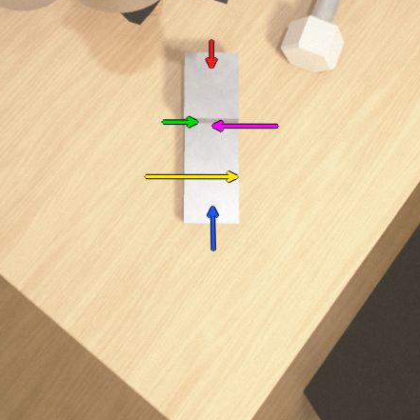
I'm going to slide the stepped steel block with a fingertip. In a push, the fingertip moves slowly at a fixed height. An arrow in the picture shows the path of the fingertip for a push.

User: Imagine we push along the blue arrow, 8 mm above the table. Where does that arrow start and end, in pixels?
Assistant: From (213, 249) to (212, 208)

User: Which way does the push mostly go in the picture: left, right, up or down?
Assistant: up

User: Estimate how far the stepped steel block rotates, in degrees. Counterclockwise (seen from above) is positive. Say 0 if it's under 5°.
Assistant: 0
